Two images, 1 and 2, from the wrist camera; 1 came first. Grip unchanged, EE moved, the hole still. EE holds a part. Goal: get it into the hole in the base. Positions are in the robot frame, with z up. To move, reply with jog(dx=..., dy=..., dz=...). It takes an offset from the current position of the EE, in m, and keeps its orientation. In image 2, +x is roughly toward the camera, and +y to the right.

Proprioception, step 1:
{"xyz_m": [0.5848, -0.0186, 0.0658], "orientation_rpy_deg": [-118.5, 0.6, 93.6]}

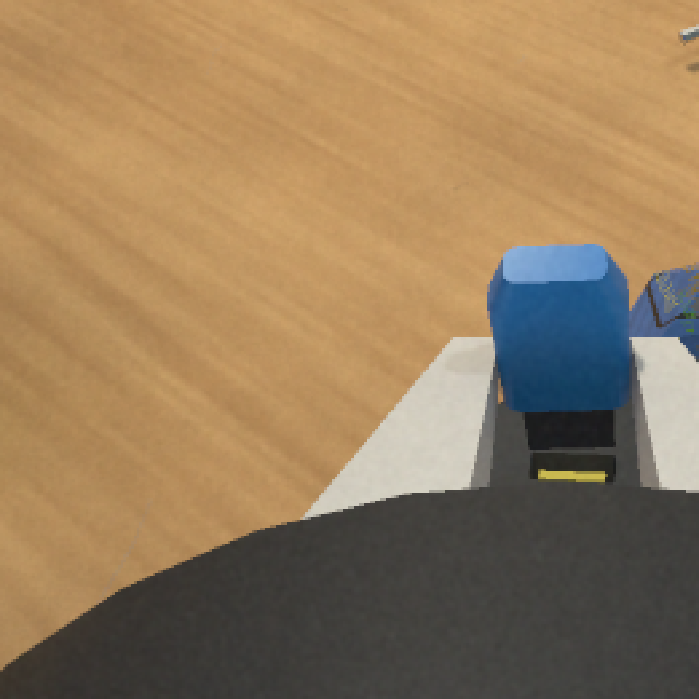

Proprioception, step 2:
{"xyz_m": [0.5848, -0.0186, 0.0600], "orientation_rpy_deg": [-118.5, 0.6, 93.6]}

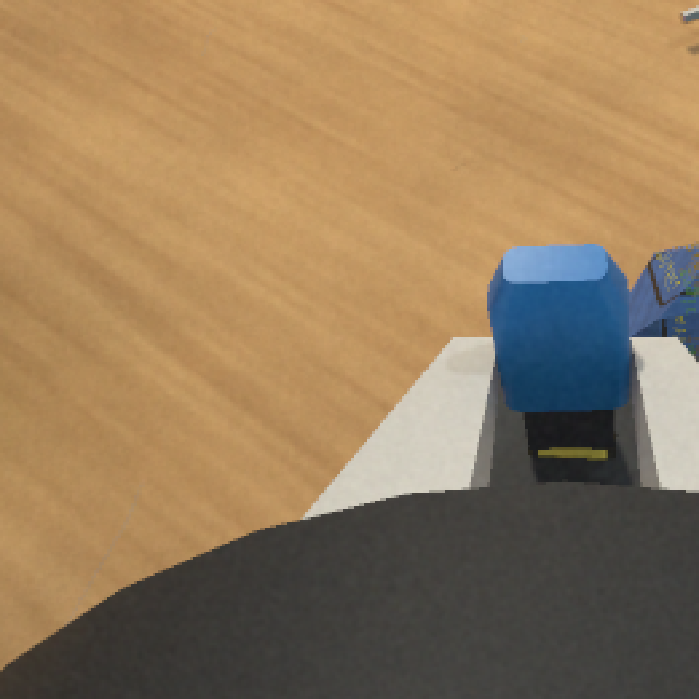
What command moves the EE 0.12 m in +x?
jog(dx=0.1200, dy=0.0000, dz=0.0000)
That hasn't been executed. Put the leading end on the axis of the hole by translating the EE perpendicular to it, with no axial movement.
jog(dx=0.0001, dy=0.0001, dz=0.0000)
